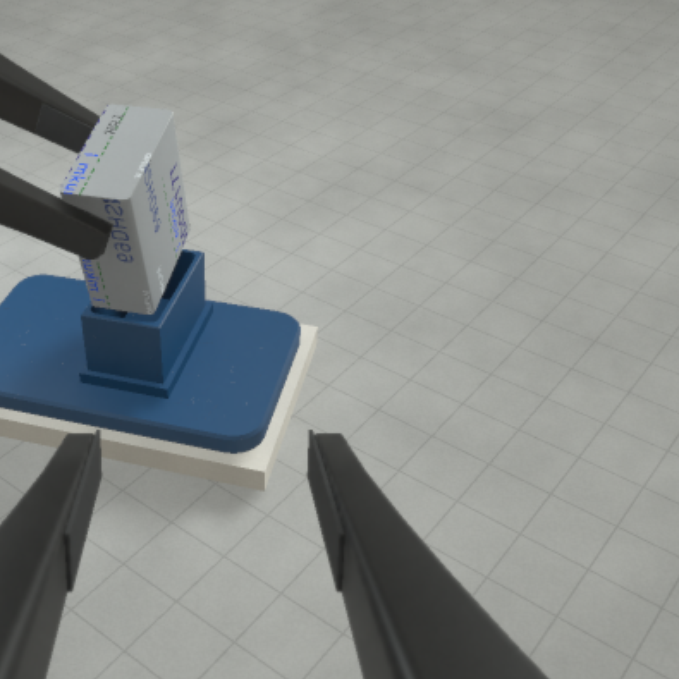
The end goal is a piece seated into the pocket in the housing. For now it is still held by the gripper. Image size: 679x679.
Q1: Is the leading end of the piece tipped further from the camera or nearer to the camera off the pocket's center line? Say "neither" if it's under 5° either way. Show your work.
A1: If it were straight, the piece would be seen about 57° from end-on
It's seen about 46° from end-on
Its top leans 57 - 46 = 11° nearer to the camera, so its leading end points further from the camera
Answer: further
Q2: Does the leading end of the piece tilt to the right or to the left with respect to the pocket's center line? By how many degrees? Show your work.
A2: Leading end at (142,265)
30 mm back along its center line: (125,186)
If it were straight, that would be at (135,173)
The difference has a component of 10.6 px to the left
At about 3.66 px/mm, that's 10.6 / 3.66 = 2.9 mm
Its top leans asin(2.9 / 30) = 6° that way, so its leading end points to the right
Answer: right, 6°
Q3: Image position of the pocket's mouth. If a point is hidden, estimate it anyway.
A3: (145,281)
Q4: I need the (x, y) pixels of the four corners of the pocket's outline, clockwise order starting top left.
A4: (135,244), (197,253), (156,323), (87,312)
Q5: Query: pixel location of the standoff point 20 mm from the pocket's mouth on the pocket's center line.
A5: (140,223)
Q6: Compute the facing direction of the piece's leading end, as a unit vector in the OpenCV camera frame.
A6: [0.10, 0.63, 0.77]
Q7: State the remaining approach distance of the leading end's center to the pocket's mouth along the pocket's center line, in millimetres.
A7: 6.5 mm
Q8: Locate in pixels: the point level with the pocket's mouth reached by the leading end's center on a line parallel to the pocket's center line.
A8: (143,283)
